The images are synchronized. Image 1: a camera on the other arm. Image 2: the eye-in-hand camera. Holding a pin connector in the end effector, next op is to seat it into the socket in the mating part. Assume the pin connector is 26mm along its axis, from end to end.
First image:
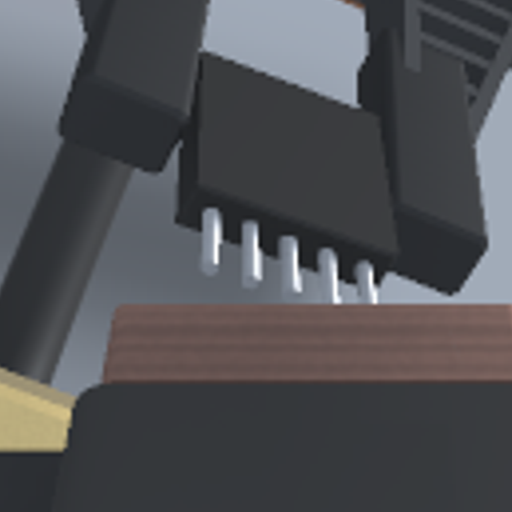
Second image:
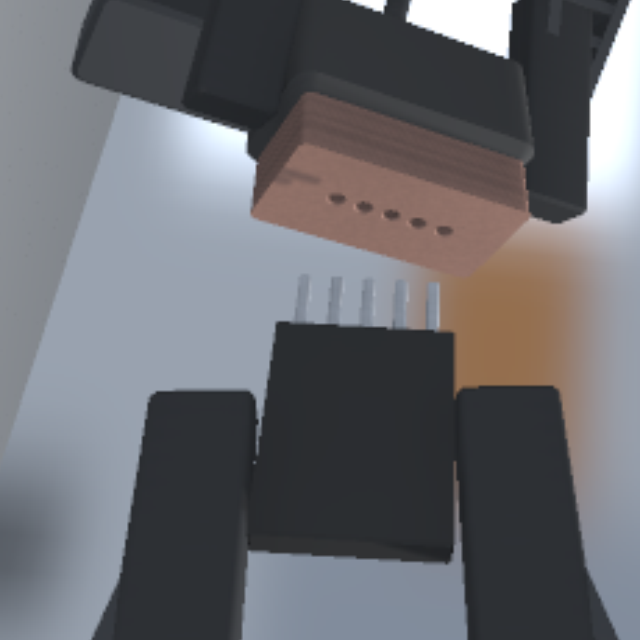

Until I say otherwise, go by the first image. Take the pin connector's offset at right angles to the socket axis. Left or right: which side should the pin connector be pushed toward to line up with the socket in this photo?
right

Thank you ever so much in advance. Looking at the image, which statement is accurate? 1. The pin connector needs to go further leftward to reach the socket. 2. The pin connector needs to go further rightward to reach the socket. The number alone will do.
2

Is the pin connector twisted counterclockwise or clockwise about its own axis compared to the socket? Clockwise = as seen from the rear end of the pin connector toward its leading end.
counterclockwise

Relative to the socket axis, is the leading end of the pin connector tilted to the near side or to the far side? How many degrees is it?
far side, 1°

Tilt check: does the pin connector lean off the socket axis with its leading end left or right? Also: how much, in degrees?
right, 3°

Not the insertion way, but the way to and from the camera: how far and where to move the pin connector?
1.0 mm farther from the camera

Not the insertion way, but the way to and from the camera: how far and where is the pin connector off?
1.0 mm too close to the camera
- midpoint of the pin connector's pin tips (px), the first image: [291, 296]
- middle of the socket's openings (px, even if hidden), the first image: [317, 386]
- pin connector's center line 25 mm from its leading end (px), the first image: [281, 107]
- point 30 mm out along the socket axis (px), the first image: [317, 140]
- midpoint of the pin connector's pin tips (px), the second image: [369, 281]
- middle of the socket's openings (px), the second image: [390, 215]
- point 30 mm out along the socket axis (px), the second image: [390, 495]
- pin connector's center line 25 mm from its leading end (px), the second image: [350, 534]
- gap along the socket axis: 8.3 mm
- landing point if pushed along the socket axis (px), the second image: [370, 215]
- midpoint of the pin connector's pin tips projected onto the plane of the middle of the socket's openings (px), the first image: [289, 376]
